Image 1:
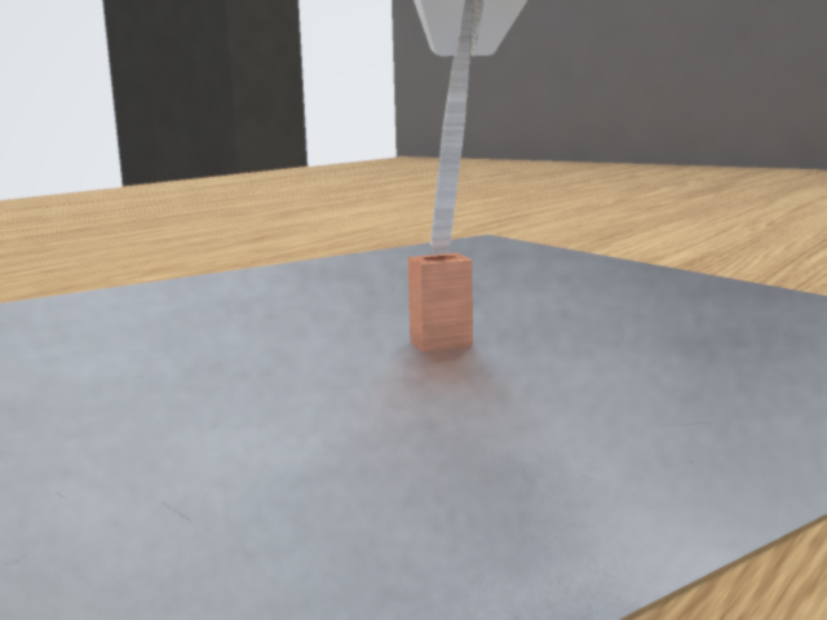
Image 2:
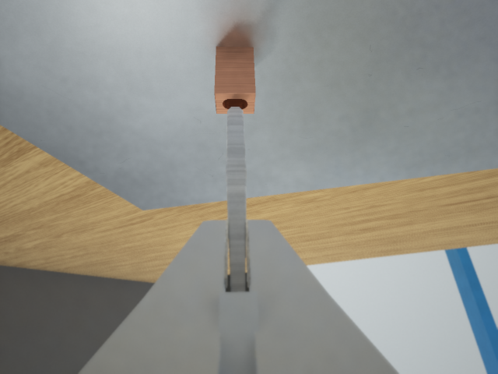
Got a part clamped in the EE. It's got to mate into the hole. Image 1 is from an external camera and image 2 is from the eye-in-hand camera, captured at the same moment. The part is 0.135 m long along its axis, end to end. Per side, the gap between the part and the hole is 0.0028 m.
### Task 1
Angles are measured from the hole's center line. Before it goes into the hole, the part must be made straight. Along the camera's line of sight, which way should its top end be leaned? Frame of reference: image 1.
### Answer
Away from the camera
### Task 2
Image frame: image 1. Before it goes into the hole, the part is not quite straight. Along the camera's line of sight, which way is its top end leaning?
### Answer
Toward the camera
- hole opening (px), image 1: (439, 257)
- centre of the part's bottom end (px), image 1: (439, 251)
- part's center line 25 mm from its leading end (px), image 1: (445, 197)
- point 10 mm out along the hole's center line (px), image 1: (439, 234)
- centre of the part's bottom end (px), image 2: (235, 108)
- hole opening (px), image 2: (235, 104)
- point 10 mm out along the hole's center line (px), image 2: (235, 118)
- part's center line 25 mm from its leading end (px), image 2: (235, 132)
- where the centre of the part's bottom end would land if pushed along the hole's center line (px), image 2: (235, 104)
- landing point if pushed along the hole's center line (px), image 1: (439, 257)
